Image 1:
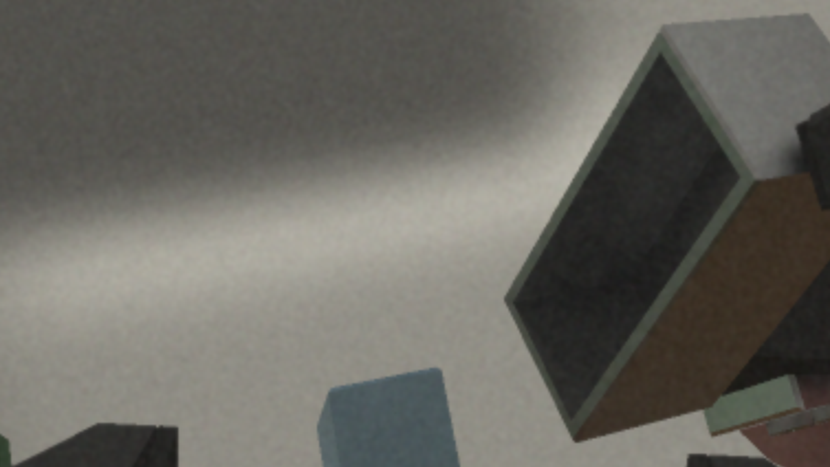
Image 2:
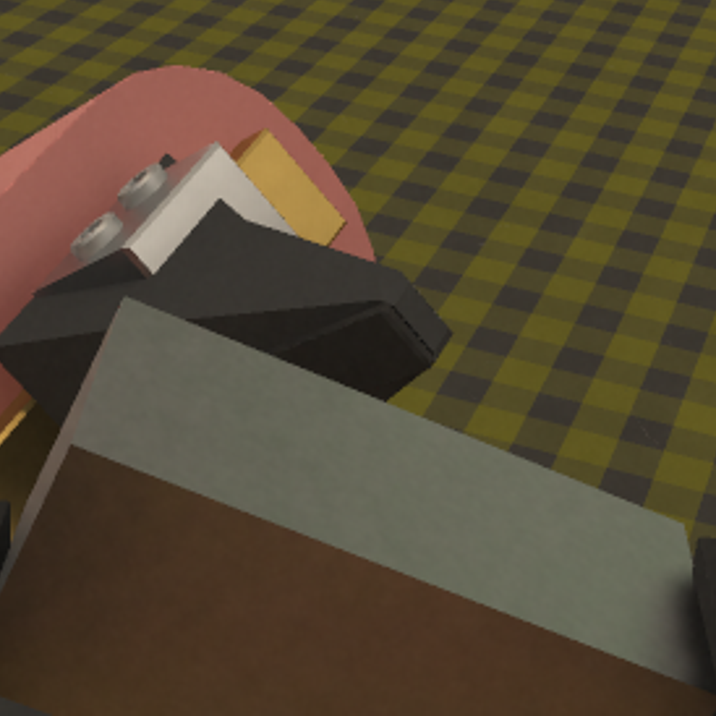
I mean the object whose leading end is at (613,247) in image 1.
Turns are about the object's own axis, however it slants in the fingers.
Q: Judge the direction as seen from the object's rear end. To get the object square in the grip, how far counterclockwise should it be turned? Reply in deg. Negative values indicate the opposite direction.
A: 21

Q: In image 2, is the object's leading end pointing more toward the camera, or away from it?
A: Away

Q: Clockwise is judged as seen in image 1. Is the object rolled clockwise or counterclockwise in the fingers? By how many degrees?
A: 21 deg counterclockwise

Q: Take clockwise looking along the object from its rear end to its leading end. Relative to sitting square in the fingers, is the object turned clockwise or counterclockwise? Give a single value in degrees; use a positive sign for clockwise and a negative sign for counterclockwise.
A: 21

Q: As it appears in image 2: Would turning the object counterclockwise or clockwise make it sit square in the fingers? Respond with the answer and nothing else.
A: Counterclockwise
